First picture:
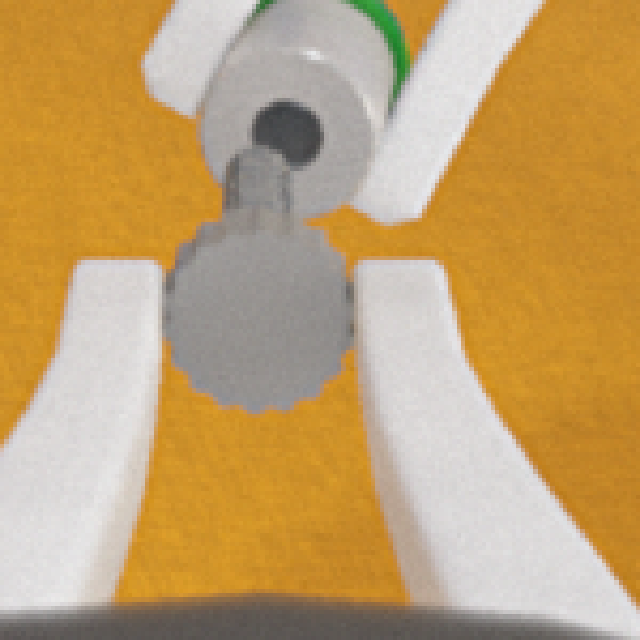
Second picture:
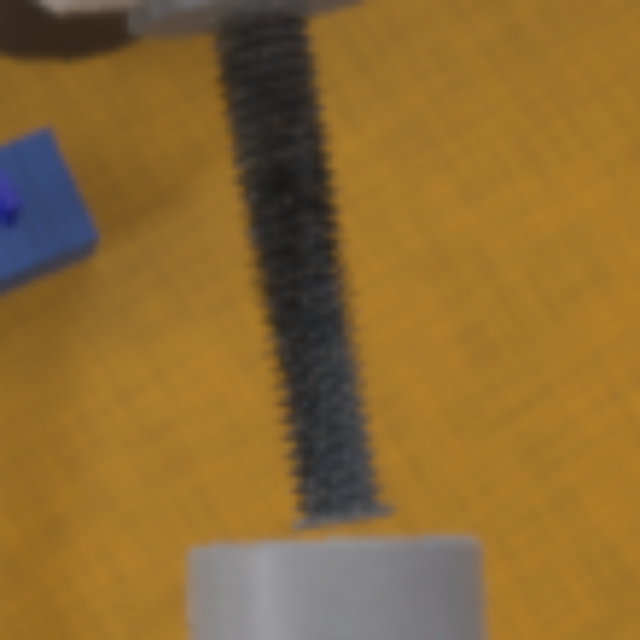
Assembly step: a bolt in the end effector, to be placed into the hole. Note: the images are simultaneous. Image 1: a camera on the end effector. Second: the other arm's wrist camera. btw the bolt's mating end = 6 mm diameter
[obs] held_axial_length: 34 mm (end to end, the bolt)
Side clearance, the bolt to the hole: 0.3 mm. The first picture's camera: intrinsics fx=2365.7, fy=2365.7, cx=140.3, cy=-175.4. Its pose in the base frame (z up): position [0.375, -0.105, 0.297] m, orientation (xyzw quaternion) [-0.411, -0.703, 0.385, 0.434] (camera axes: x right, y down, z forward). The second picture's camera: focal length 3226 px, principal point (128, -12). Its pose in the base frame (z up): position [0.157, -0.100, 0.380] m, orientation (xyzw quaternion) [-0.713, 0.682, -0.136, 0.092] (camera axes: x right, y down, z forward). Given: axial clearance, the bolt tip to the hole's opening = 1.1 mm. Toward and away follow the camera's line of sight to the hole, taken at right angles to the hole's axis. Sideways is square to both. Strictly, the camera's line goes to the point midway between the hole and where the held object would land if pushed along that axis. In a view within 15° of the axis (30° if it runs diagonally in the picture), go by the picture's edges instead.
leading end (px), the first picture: (257, 177)
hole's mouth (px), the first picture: (286, 135)
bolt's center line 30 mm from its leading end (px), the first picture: (258, 302)
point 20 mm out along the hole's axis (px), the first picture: (258, 206)
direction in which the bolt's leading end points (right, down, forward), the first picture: [0.05, -0.17, 0.98]
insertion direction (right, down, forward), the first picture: [0.17, -0.15, 0.97]
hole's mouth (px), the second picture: (333, 542)
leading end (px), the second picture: (343, 523)
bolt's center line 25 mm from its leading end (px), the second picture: (267, 76)
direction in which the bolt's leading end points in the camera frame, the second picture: [0.16, 0.98, -0.15]
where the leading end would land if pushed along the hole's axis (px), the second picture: (344, 543)
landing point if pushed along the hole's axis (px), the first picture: (258, 173)
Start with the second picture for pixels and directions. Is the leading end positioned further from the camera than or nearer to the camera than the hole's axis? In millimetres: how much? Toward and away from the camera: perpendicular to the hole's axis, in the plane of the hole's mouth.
further, 4.3 mm
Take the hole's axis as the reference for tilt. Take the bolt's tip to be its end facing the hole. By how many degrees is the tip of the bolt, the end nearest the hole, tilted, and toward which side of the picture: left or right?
7° to the right
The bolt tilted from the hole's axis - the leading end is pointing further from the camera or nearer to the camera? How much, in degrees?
further, 3 degrees
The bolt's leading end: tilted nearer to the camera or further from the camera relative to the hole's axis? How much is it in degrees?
further, 3 degrees
